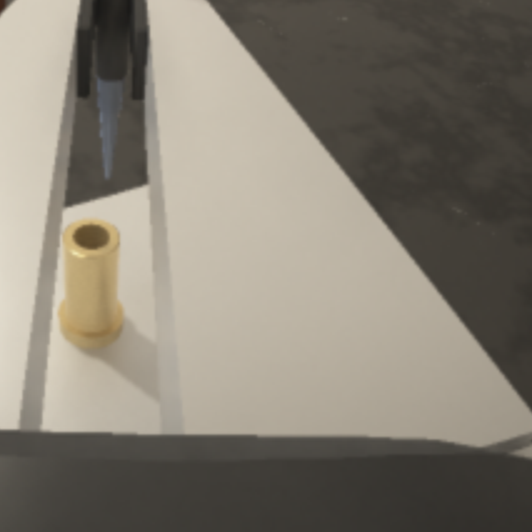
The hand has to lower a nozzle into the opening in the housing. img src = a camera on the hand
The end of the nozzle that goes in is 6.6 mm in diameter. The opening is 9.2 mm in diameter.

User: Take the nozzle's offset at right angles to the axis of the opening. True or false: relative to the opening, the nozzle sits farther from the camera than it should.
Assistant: True
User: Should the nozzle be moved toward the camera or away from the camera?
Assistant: toward the camera
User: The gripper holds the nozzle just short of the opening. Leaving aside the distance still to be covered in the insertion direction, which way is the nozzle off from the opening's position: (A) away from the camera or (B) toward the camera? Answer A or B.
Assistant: A
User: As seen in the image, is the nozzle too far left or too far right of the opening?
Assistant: Too far right
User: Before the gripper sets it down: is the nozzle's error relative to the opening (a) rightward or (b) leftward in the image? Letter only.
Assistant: a
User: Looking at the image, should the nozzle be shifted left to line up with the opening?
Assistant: Yes
